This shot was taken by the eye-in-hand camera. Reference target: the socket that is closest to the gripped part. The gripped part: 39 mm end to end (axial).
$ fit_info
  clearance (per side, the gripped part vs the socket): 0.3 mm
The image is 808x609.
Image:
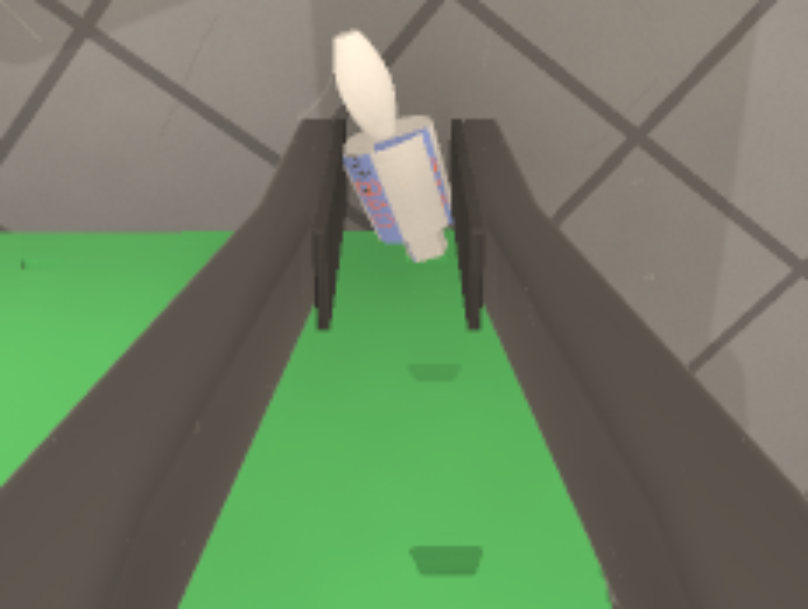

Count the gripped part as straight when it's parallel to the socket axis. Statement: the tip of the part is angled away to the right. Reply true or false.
true
